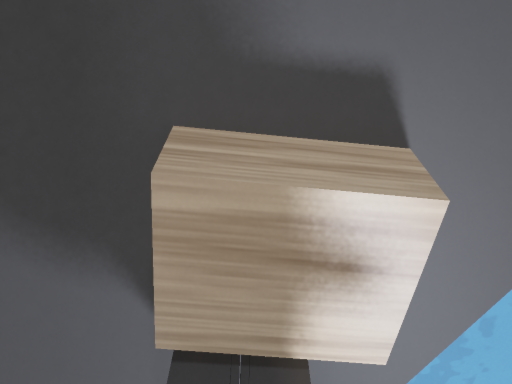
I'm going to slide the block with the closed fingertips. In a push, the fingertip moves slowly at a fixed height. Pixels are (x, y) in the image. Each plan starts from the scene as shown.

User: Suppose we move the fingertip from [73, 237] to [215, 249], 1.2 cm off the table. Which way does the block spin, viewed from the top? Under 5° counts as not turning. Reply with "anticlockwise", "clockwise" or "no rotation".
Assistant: no rotation

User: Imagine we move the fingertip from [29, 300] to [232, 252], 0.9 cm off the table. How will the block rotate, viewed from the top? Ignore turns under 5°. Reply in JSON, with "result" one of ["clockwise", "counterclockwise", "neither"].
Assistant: {"result": "neither"}
